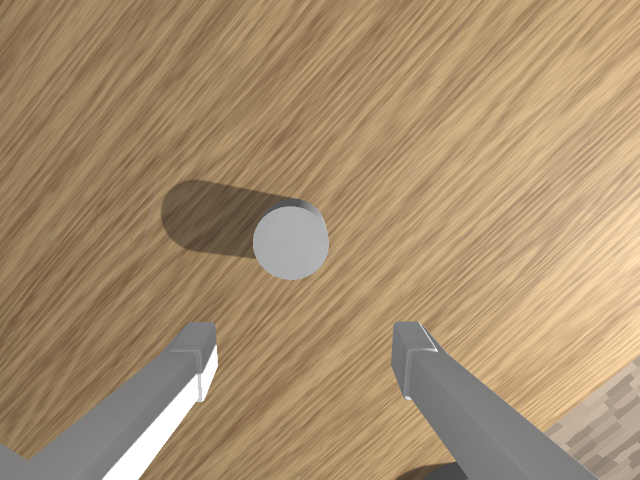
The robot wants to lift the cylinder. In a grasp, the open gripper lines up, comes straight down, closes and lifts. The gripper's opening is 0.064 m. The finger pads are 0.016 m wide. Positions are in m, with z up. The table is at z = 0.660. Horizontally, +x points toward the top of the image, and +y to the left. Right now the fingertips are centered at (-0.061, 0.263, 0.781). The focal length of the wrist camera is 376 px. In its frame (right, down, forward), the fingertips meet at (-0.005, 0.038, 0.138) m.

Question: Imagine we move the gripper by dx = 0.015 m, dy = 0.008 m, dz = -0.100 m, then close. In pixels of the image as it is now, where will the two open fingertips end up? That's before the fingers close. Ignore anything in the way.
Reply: (239, 238) and (343, 239)

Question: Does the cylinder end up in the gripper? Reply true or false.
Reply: true

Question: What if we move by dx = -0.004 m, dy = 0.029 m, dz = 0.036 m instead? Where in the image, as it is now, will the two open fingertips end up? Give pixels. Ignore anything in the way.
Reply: (80, 428) and (315, 425)

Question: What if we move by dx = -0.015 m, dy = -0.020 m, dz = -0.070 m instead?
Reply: (283, 303) and (398, 303)

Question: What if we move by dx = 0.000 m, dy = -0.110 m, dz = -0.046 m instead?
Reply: (464, 293) and (591, 293)

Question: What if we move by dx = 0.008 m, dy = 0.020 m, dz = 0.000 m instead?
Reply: (157, 325) and (337, 324)

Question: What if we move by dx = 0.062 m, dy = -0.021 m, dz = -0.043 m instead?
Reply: (279, 166) and (425, 168)

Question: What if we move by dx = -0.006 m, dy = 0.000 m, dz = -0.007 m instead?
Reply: (222, 351) and (387, 350)

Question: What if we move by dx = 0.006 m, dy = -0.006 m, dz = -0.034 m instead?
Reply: (247, 294) and (389, 294)
